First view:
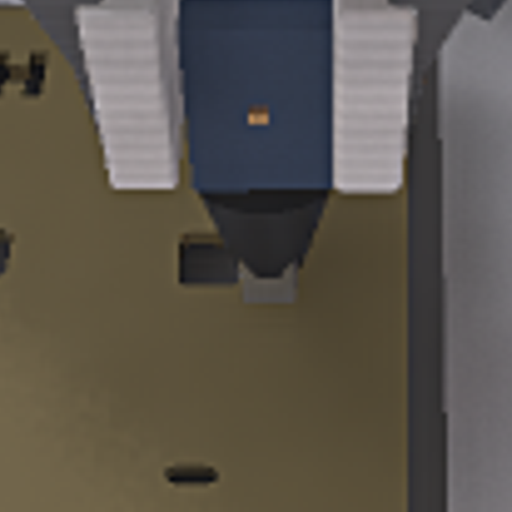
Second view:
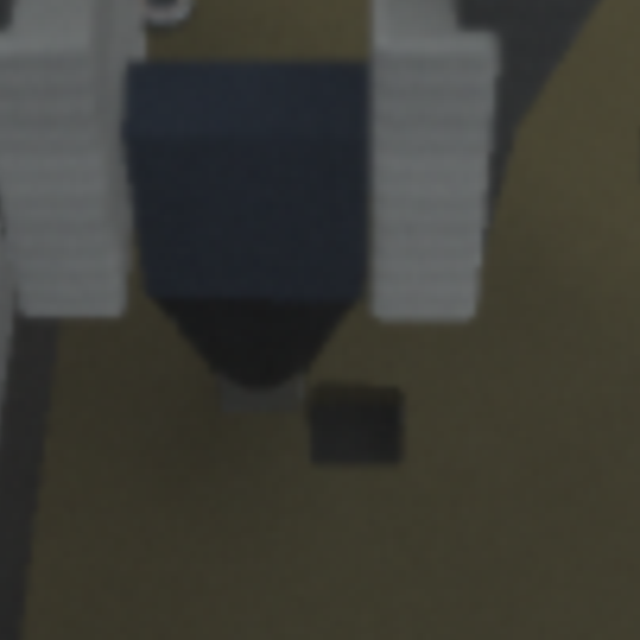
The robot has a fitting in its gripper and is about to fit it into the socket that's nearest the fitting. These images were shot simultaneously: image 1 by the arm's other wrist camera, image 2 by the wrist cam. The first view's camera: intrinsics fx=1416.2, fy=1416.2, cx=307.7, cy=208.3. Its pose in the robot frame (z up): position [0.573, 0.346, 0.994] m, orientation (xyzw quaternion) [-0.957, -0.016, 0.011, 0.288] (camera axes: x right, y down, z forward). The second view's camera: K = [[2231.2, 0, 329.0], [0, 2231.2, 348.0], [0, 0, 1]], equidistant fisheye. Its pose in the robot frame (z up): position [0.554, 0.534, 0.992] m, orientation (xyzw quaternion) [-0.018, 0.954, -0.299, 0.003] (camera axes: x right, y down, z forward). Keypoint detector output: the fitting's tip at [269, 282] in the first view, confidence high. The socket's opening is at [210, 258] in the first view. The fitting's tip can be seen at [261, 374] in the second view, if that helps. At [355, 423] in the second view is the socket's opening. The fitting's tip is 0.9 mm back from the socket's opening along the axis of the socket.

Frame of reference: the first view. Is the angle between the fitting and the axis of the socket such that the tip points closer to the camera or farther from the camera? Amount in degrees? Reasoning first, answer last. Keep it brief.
If it were straight, the fitting would be seen about 31° from end-on
It's seen about 40° from end-on
Its top leans 40 - 31 = 9° farther from the camera, so its tip points closer to the camera
Final answer: 9° closer
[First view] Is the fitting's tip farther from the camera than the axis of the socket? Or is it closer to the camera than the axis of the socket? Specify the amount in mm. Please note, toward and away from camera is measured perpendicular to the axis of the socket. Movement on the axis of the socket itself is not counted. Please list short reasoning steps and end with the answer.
The first view: tip at [269, 282], socket at [210, 258]
The second view: tip at [261, 374], socket at [355, 423]
Let g be the gap along the axis, d the offset away from the first view's camera, and s the offset to the right in the first view
s ≈ 7.1 mm
In the first view it looks -3.9 mm out along the axis: 0.53 g + 0.85 d - 0.03 s = -3.9
In the second view it looks 3.7 mm out along the axis: 0.54 g - 0.83 d - 0.12 s = 3.7
Solving: g = 0.9 mm, d = -4.9 mm
Final answer: 4.9 mm closer
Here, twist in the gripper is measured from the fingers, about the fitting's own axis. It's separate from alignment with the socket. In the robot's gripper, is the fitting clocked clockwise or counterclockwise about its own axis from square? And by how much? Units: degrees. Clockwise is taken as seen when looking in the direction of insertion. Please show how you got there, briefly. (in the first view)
Across its tip, its midline runs from [242, 282] to [297, 282]
Square in the fingers, that would run from [242, 282] to [297, 282]
So it's rolled about 0°
Final answer: 0°
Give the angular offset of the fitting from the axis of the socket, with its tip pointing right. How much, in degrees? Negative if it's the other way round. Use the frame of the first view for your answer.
-1
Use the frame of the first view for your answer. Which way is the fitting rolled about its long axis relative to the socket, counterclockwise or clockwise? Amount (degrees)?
2° counterclockwise
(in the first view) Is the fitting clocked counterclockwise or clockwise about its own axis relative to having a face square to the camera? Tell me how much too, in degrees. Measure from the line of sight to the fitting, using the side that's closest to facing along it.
4° clockwise
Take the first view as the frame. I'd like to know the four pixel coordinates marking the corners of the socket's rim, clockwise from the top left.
[182, 232], [242, 233], [238, 286], [176, 284]
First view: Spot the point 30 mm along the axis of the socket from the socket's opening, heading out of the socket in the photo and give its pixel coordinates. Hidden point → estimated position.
[190, 113]
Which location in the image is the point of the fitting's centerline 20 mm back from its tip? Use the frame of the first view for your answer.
[263, 168]
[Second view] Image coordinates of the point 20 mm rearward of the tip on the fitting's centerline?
[255, 260]
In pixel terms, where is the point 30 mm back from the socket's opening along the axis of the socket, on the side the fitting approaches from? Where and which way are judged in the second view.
[361, 186]
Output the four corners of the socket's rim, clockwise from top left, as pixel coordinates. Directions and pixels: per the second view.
[309, 382], [404, 385], [403, 466], [305, 462]
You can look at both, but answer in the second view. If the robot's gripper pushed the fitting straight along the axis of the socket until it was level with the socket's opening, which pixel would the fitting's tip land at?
[261, 380]
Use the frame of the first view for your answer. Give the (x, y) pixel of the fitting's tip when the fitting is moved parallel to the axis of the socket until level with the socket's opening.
[270, 286]
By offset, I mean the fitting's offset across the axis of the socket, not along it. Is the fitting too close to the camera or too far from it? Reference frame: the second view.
Too far
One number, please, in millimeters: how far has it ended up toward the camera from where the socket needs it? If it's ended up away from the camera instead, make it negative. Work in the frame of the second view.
-4.2 mm
